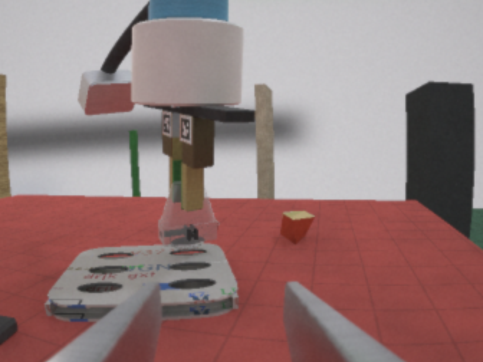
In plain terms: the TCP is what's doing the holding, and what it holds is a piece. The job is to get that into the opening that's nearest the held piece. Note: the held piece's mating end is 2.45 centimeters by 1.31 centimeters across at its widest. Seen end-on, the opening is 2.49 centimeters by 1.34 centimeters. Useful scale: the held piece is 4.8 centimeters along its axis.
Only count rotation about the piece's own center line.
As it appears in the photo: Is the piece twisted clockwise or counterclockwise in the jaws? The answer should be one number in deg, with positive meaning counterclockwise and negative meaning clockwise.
-7
